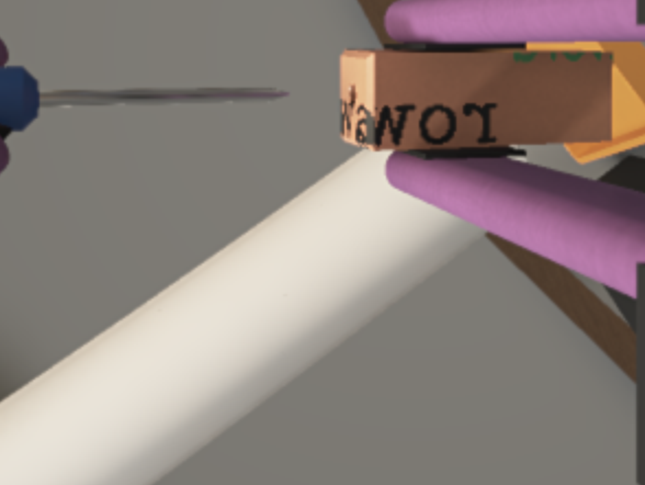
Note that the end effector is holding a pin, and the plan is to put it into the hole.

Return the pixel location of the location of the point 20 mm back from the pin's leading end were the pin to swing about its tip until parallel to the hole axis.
[149, 96]
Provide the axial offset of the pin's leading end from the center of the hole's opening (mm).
9.6
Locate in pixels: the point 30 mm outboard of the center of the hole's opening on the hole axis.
[146, 98]
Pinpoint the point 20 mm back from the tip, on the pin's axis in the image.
[149, 96]
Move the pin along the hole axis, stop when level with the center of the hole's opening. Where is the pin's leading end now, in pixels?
[351, 93]
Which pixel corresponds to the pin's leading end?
[289, 94]
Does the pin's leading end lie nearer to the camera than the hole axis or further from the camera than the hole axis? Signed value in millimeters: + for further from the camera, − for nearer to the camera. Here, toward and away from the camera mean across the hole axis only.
0.2
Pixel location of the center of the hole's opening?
[351, 94]
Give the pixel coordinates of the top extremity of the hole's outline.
[351, 83]
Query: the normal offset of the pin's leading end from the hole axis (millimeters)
0.3
